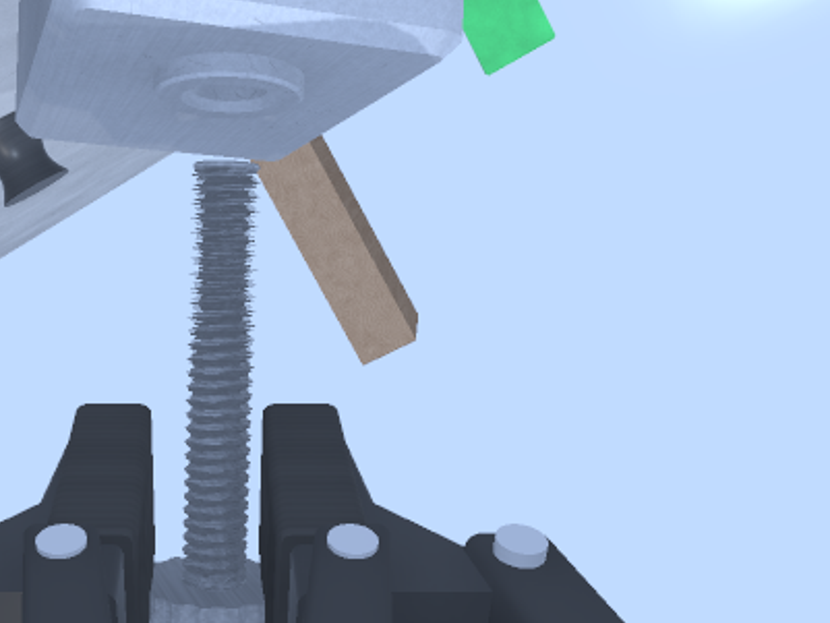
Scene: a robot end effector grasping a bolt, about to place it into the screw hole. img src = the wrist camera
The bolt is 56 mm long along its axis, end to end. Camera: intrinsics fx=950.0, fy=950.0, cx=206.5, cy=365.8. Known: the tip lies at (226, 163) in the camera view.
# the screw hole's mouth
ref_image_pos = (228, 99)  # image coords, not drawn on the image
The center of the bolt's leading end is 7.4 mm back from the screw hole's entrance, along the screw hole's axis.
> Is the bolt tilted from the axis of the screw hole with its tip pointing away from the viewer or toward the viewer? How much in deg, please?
7 degrees toward
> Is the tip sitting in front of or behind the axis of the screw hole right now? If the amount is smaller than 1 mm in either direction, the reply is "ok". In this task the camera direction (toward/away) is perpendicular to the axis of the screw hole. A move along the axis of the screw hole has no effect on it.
ok
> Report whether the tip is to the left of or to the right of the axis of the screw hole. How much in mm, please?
0 mm
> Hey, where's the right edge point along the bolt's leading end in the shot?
(260, 164)
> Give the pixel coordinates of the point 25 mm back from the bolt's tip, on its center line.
(220, 380)
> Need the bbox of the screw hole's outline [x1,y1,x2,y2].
[190, 87, 267, 110]
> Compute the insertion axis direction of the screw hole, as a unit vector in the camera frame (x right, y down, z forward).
[0.03, -1.00, 0.01]
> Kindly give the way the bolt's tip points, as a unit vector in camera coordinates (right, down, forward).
[0.03, -0.99, -0.11]
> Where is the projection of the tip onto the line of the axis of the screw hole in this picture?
(226, 163)
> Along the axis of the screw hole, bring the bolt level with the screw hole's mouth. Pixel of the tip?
(228, 98)
